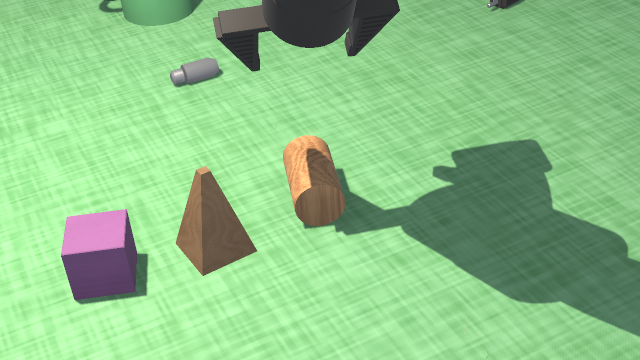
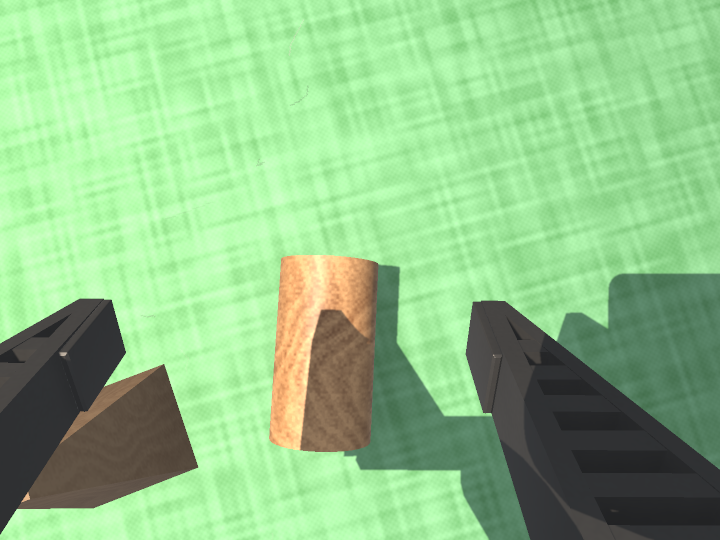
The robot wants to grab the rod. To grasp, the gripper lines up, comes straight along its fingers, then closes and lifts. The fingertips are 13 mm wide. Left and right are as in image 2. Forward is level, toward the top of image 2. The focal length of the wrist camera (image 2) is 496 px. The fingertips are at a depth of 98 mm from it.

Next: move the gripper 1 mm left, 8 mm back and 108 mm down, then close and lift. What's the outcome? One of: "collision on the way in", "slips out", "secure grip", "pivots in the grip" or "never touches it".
secure grip

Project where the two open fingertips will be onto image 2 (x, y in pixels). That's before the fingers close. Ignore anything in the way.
(241, 344) and (408, 345)

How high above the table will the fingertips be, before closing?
24 mm
